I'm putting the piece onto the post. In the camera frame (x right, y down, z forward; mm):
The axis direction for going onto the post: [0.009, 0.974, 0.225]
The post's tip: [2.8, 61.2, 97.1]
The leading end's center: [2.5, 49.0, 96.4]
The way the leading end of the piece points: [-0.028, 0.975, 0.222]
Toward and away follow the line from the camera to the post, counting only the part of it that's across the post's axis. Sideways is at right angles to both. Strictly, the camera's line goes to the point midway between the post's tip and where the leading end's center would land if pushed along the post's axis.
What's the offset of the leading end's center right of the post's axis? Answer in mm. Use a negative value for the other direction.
-0.3
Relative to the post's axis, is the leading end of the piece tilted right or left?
left
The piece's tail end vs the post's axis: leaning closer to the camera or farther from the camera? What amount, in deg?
0°
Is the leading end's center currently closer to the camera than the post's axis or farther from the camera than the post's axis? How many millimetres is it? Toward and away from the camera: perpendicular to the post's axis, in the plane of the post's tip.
2.0 mm farther
